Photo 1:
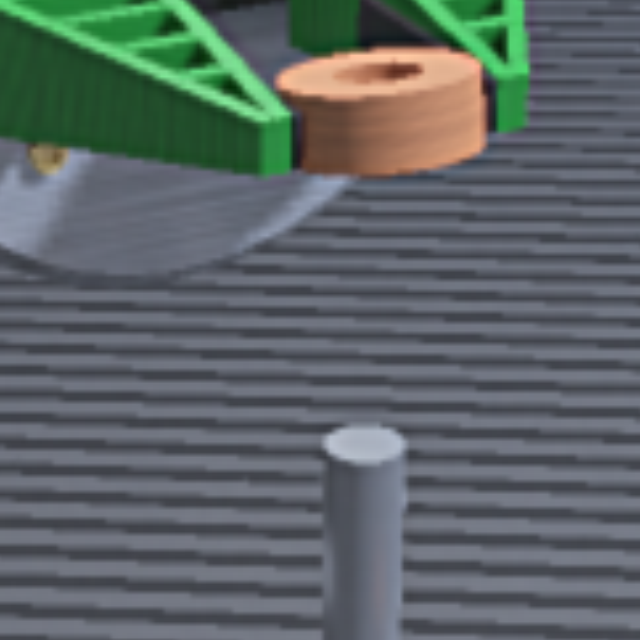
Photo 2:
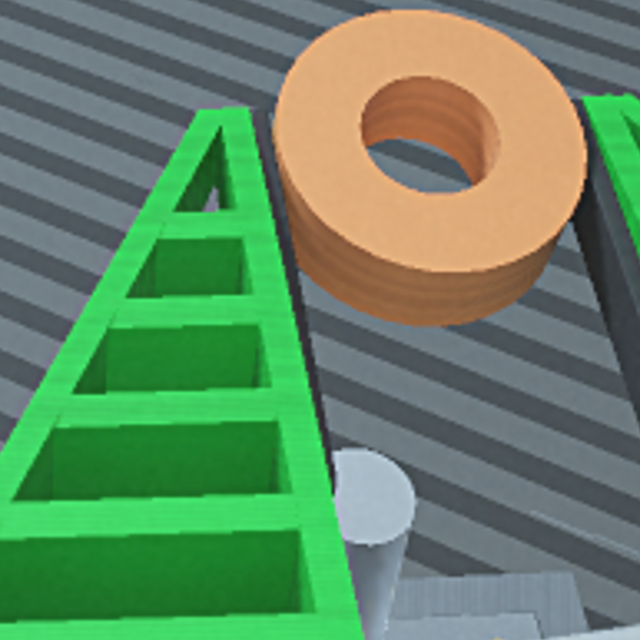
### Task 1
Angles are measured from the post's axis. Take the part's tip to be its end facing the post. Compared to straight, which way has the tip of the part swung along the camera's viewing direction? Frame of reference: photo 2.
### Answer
Away from the camera

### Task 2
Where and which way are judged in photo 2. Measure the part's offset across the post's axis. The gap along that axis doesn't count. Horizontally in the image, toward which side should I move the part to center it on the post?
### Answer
The right.

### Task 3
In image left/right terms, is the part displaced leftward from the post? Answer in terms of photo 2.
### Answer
Yes

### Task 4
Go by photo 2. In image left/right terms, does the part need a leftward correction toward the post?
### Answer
No

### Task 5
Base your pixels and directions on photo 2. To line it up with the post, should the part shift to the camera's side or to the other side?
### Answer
the camera's side

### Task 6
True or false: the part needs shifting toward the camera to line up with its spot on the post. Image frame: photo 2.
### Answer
True

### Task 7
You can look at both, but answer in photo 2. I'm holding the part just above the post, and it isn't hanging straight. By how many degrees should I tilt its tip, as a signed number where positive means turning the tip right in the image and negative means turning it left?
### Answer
4°
